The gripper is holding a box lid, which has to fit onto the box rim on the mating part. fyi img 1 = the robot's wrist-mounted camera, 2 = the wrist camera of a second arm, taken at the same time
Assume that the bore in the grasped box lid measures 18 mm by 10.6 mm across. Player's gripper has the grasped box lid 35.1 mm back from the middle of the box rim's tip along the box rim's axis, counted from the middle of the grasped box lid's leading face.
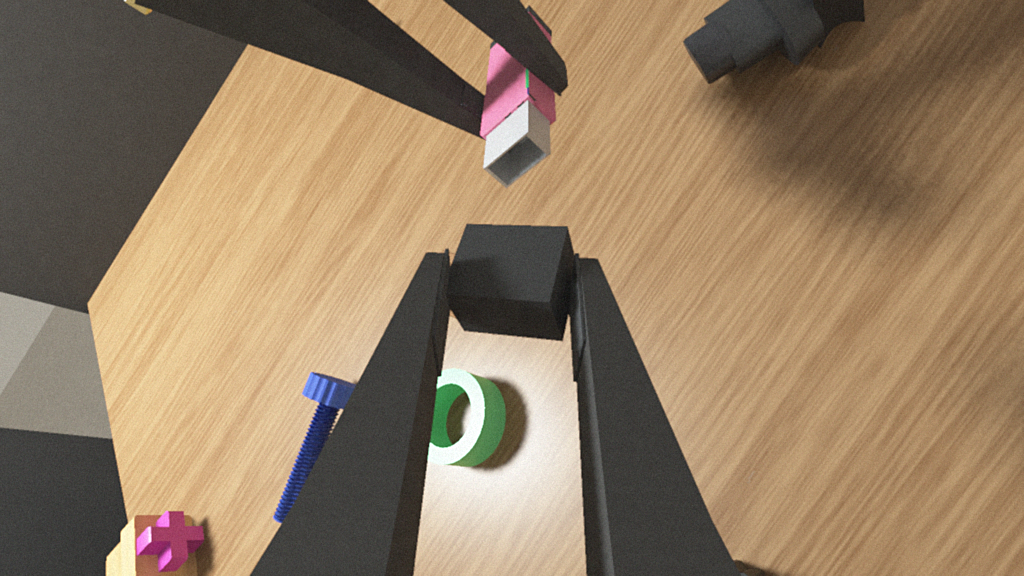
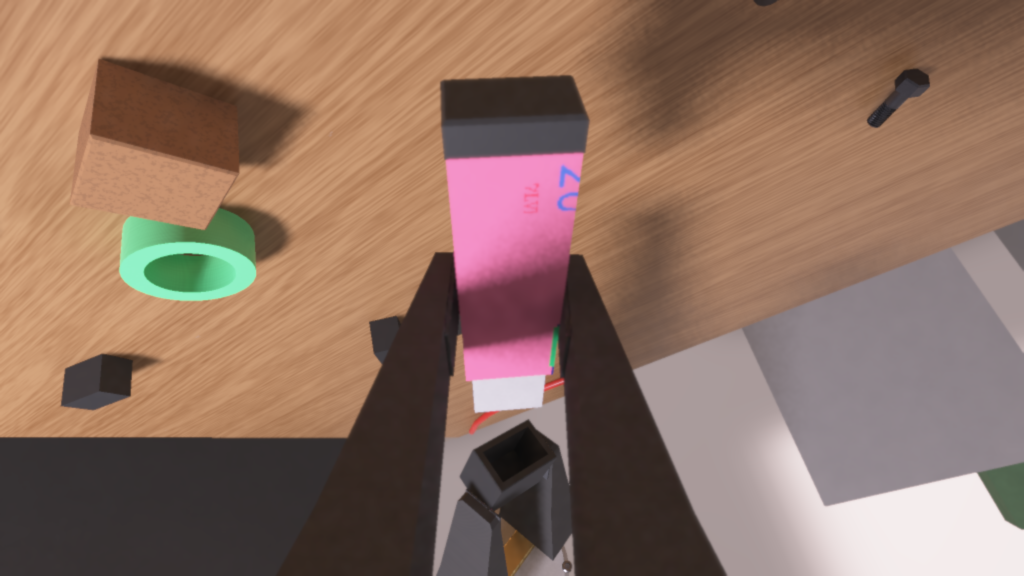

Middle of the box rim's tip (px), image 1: (516, 161)
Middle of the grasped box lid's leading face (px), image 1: (523, 246)
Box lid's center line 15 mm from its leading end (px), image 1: (506, 304)
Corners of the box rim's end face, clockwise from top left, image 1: (483, 168), (527, 131), (550, 153), (506, 188)
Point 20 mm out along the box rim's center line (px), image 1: (515, 209)
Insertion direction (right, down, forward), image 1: [0.03, -0.74, 0.67]
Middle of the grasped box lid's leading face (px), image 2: (516, 453)
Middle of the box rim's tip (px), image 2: (506, 393)
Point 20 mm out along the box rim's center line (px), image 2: (506, 430)
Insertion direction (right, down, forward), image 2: [0.01, -0.66, -0.75]
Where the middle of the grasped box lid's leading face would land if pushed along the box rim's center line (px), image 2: (519, 392)
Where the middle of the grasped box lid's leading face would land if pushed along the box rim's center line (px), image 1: (525, 154)
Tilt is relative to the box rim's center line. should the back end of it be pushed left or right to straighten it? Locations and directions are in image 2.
right
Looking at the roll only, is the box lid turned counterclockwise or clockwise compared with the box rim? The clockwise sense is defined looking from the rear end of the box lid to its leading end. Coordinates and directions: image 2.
Clockwise
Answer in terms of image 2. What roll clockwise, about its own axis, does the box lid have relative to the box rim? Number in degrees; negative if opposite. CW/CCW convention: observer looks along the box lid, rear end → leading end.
+30.9
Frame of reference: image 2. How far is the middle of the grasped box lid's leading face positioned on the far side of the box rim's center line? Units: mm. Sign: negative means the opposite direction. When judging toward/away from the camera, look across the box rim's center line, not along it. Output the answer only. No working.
0
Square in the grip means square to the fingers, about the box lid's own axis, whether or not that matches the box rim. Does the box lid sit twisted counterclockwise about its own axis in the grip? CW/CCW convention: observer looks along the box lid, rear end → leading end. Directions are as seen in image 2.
Yes
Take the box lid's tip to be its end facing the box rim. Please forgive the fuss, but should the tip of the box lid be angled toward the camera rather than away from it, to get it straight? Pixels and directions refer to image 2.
Yes
